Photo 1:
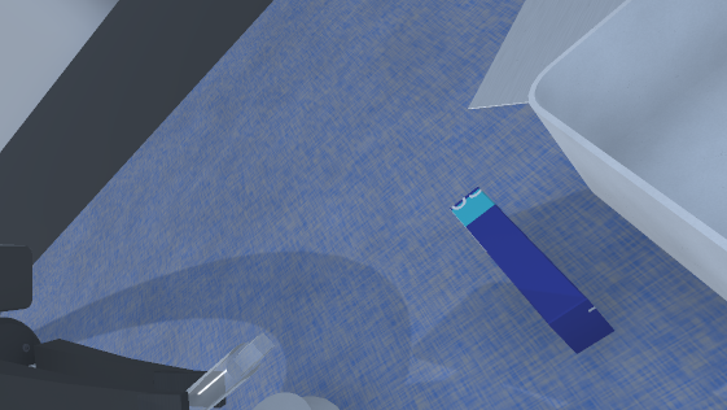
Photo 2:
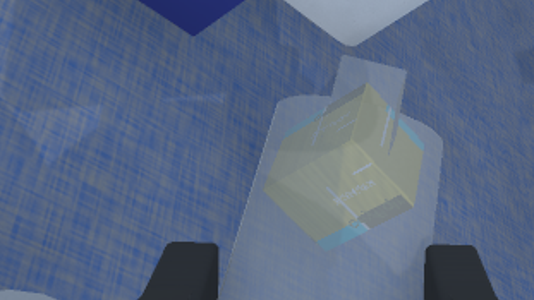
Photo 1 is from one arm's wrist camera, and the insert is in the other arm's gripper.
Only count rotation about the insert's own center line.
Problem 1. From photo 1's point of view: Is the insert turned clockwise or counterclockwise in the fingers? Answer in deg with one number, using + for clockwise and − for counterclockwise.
-8

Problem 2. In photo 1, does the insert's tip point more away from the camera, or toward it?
toward
